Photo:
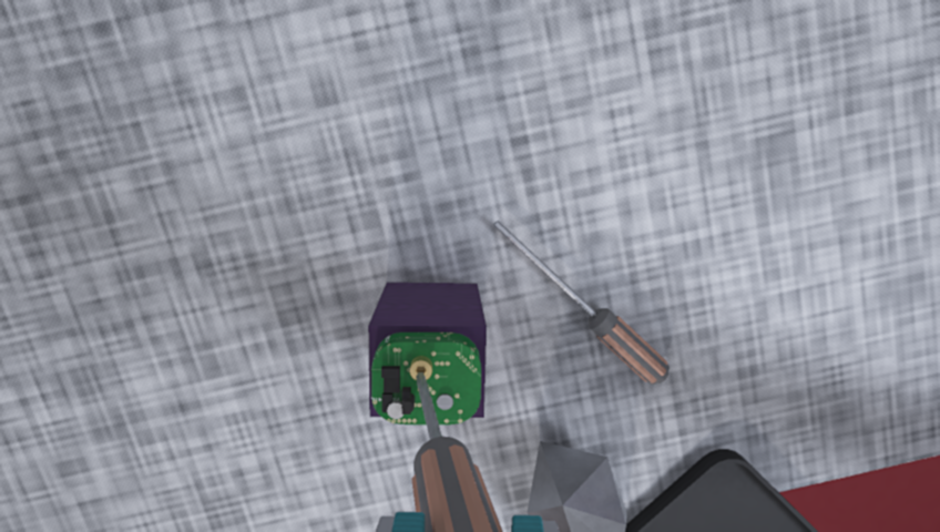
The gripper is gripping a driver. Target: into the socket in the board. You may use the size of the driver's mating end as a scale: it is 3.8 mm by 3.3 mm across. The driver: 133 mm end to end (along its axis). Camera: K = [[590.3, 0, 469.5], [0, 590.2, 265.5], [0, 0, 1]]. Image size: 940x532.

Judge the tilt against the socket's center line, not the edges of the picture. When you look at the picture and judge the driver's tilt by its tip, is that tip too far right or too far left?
The tip is too far left.
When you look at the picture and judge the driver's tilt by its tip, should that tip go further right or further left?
The tip should go further right.
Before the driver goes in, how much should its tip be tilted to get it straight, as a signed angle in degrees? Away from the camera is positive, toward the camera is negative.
-7°
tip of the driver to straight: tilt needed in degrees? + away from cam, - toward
-7°
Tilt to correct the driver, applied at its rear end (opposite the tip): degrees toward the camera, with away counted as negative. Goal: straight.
-7°
